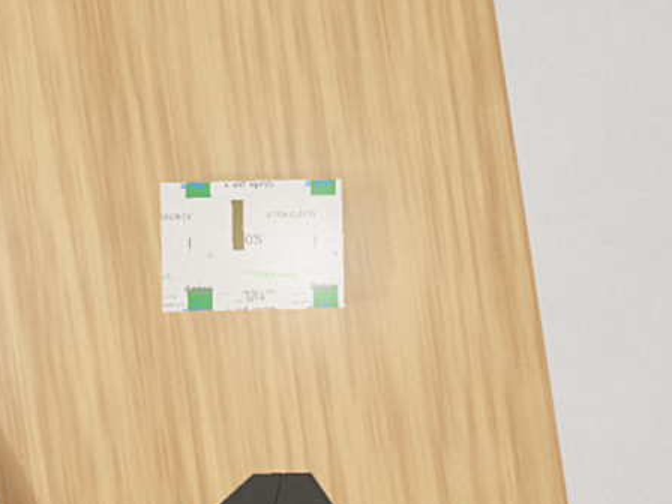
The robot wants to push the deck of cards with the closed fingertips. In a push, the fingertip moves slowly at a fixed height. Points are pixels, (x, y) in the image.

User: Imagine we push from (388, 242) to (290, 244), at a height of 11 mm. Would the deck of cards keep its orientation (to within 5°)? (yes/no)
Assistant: yes
